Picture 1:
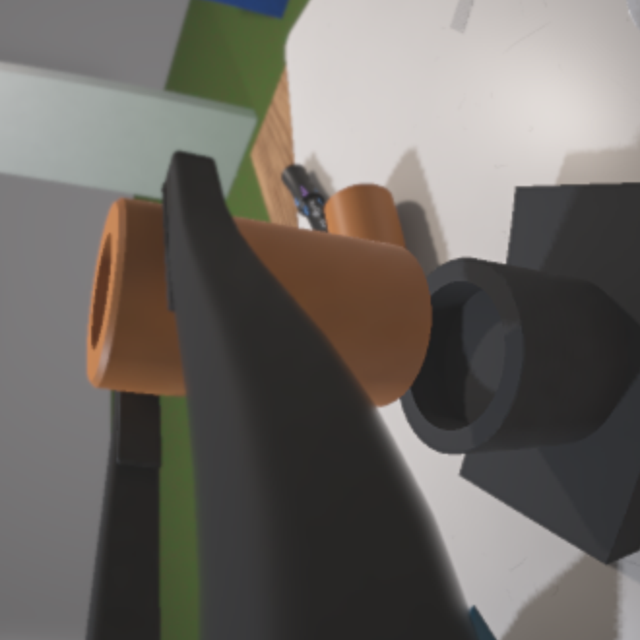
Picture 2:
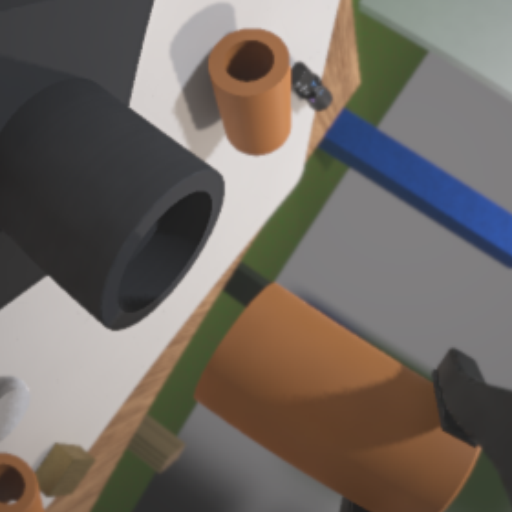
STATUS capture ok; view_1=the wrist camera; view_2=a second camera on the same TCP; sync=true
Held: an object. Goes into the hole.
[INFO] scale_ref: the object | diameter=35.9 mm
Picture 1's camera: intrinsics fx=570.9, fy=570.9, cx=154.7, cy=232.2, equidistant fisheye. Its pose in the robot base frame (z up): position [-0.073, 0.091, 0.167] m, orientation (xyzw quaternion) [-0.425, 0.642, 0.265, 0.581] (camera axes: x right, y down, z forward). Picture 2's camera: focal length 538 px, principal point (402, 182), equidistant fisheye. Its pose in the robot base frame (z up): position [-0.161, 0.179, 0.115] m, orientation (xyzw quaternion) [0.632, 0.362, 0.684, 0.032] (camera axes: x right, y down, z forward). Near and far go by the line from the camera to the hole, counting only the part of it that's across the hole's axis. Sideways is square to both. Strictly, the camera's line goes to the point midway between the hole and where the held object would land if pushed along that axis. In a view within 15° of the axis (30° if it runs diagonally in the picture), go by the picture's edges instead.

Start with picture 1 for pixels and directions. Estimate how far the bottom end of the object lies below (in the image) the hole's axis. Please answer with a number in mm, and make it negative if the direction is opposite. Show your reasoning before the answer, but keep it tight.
Tip at (380, 325), hole at (451, 355)
Gap along the axis ≈ 27.3 mm
Pushed straight in, it lands at (468, 334)
Its miss has a component of 22.6 px toward the top of the picture
Scale that way ≈ 4.07 px/mm
Offset = 22.6 / 4.07 = 5.6 mm
So: -5.6

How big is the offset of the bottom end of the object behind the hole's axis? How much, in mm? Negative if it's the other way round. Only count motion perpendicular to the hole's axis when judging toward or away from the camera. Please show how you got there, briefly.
Picture 1: tip at (380, 325), hole at (451, 355)
Picture 2: tip at (236, 342), hole at (167, 253)
Let g be the gap along the axis, d the offset away from picture 1's camera, and s the offset downward in picture 1
s ≈ -5.5 mm
In picture 1 it looks 16.6 mm out along the axis: 0.75 g + 0.67 d + 0.02 s = 16.6
In picture 2 it looks 7.6 mm across the axis (down is positive): -0.86 d - 0.5 s = 7.6
Solving: g = 27.3 mm, d = -5.6 mm
So: -5.6
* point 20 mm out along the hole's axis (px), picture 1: (389, 351)
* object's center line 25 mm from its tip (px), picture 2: (321, 399)
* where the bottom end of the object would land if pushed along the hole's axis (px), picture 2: (152, 278)

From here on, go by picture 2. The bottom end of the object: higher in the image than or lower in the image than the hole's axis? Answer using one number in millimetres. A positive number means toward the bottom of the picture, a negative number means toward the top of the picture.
7.5

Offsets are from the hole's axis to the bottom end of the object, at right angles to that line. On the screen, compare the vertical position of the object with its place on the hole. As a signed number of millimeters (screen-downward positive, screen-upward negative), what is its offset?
+7.5 mm
